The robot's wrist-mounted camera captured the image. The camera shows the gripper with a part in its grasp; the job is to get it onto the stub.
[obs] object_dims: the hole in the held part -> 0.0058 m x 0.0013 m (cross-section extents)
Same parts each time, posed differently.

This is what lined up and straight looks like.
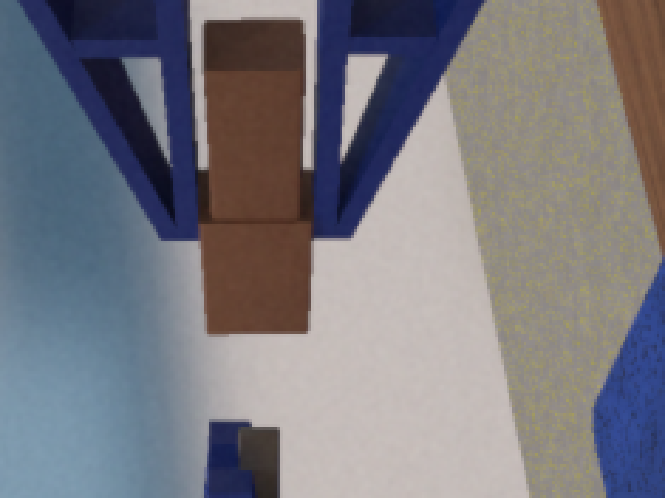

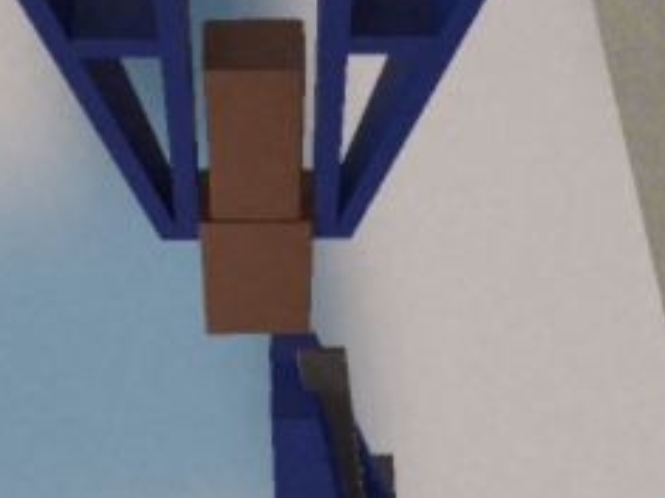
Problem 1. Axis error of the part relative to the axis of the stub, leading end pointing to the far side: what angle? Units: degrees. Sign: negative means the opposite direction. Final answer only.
-6
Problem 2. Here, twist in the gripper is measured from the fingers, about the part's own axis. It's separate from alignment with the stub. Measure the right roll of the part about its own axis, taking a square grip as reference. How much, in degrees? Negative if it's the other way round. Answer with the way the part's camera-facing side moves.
0
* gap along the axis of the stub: 2 mm
